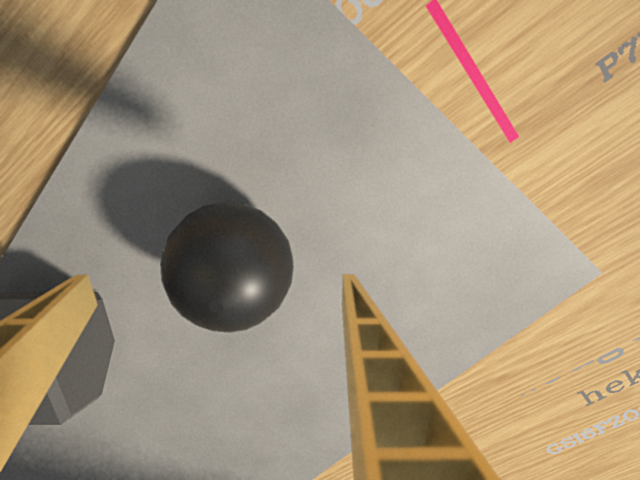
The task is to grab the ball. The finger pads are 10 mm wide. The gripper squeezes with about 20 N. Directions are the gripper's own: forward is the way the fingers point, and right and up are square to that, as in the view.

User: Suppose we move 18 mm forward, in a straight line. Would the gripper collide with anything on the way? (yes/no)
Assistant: no

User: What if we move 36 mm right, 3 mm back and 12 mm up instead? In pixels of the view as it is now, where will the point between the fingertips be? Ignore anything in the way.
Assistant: (359, 254)

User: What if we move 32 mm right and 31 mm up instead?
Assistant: (345, 176)
